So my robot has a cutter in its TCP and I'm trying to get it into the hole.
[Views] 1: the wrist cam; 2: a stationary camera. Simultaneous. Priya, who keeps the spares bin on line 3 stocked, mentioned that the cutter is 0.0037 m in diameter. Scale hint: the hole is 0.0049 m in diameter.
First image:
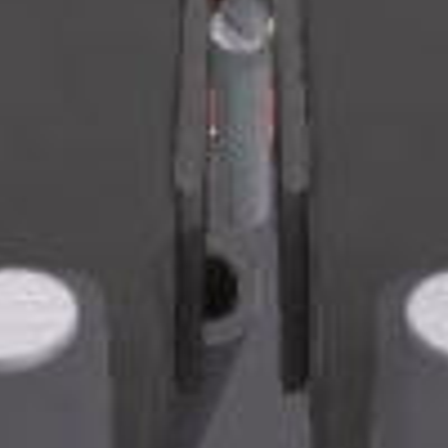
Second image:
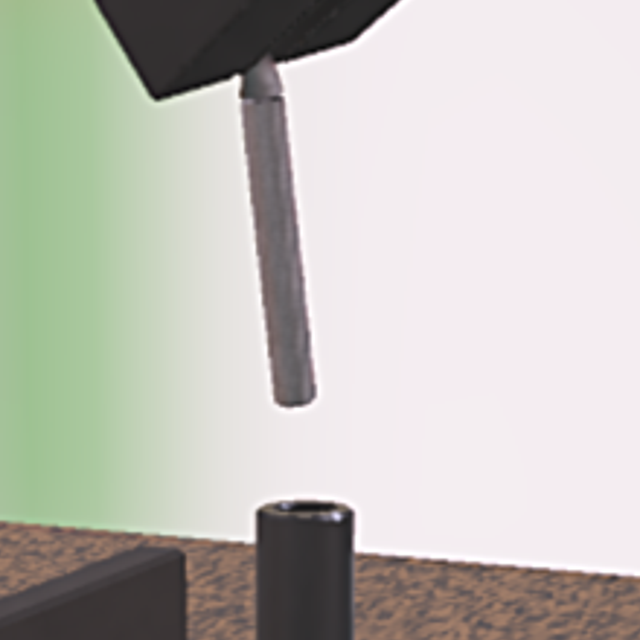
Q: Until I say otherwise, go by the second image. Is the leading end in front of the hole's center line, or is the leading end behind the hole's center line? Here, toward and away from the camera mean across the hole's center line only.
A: Behind
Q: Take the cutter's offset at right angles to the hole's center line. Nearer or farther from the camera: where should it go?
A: nearer
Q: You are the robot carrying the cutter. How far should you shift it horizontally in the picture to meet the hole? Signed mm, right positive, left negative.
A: +0.8 mm
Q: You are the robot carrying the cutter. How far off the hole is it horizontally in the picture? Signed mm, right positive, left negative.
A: -0.8 mm
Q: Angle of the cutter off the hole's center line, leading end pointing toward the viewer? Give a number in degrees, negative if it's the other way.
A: -7
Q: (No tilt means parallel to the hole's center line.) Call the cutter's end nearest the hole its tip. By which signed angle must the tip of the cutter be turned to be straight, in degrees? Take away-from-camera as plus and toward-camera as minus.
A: -7°
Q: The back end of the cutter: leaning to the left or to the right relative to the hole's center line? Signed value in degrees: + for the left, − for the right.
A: 6
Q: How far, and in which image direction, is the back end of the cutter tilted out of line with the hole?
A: 6° to the left
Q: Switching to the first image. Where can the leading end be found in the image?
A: [241, 208]
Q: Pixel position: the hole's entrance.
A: [206, 283]
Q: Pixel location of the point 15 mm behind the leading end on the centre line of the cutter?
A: [240, 107]
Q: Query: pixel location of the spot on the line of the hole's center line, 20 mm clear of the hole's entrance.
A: [251, 161]
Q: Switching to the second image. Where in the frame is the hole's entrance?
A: [305, 507]
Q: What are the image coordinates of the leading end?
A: [295, 403]
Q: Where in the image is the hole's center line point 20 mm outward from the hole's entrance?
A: [305, 268]
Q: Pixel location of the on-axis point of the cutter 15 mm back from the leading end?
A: [276, 227]
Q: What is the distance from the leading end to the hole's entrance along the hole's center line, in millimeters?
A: 8.5
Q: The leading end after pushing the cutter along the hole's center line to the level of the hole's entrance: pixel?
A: [296, 502]
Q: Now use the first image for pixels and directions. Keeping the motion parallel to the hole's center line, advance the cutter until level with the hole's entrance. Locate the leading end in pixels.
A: [222, 257]
